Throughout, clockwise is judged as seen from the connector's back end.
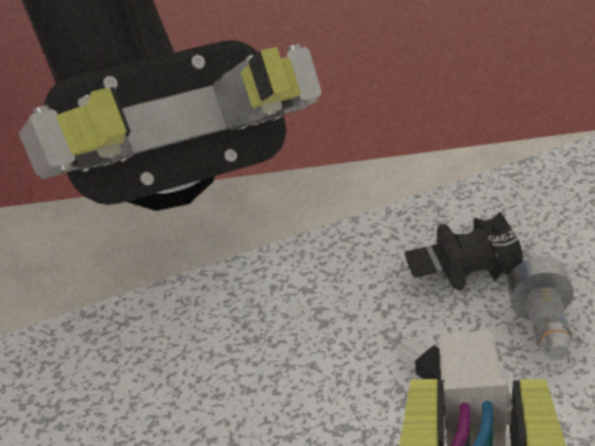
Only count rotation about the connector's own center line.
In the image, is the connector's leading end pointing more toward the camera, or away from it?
away

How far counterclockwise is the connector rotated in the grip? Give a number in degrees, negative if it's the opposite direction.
+2.3
